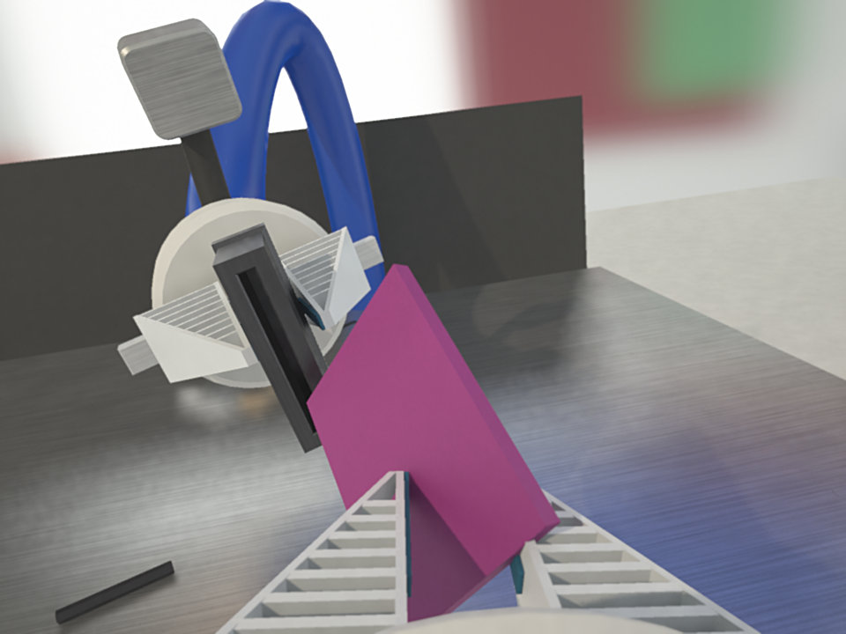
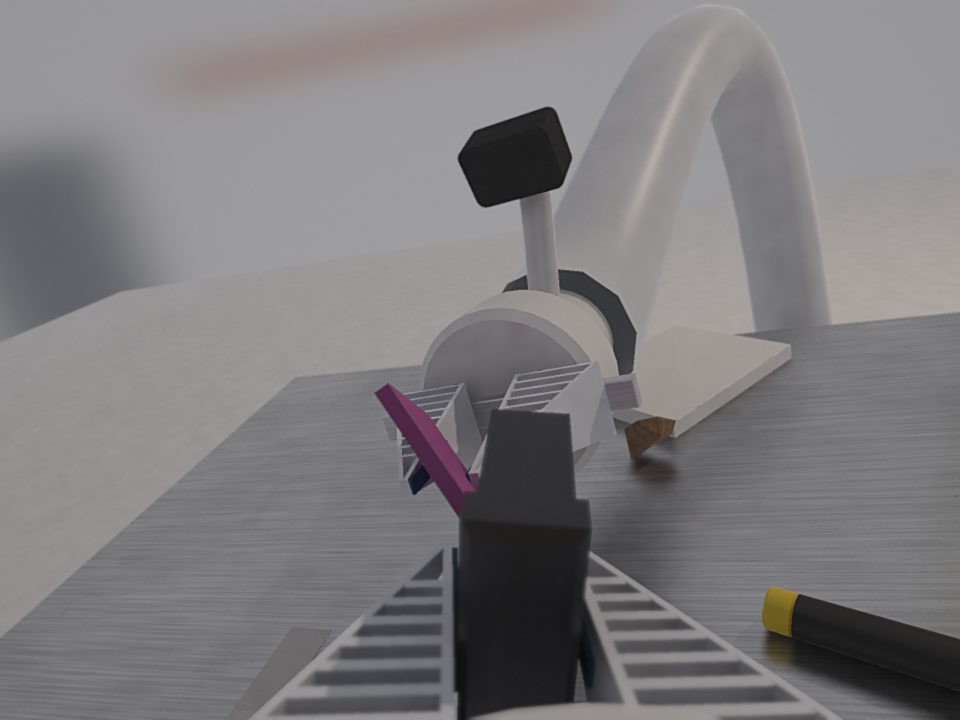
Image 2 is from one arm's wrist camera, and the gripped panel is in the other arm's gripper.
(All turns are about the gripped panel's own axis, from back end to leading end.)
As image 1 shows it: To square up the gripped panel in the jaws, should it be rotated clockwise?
No
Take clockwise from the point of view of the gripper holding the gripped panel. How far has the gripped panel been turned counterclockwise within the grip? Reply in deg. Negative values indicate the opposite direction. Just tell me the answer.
-31
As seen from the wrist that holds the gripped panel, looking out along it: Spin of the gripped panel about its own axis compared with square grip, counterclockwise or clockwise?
Clockwise
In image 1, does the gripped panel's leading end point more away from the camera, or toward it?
Away
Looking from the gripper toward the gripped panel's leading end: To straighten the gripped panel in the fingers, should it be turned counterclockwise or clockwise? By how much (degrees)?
Counterclockwise, 31 deg
